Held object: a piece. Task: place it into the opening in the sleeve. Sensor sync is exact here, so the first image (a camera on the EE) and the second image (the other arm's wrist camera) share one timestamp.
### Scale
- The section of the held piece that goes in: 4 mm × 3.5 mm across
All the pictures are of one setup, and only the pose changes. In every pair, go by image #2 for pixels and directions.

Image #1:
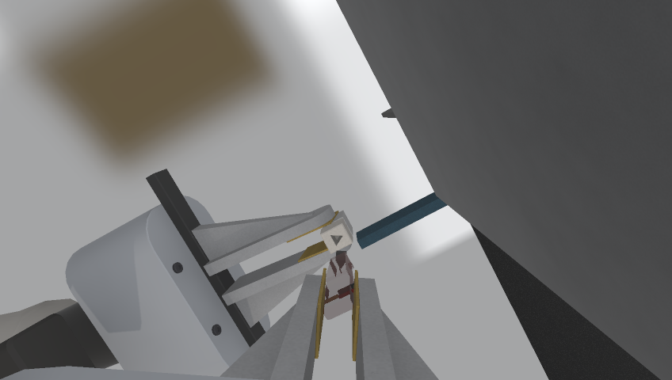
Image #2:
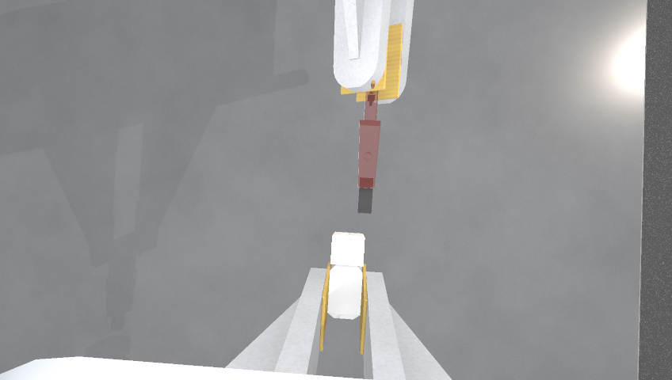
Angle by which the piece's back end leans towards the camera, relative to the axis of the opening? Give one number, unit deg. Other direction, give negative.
0
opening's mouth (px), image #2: (348, 233)

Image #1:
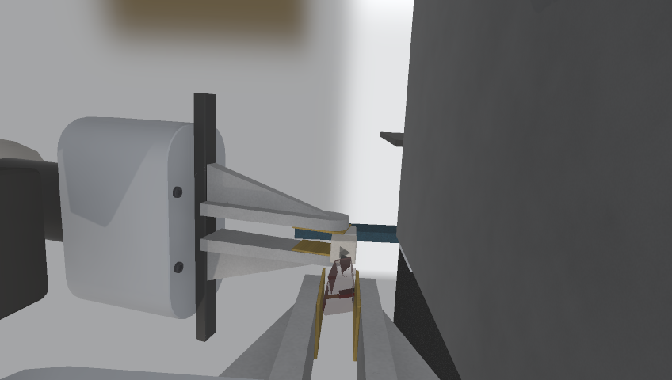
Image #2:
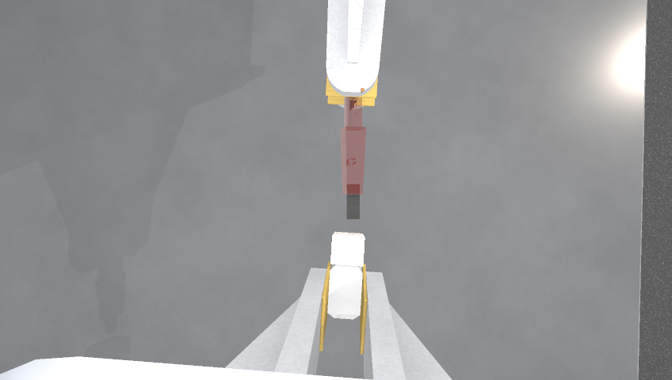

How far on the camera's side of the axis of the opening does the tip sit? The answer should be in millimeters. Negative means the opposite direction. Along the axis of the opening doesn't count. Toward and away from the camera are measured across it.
-0.9

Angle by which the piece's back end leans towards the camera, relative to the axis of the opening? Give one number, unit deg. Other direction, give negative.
2
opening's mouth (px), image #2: (348, 233)
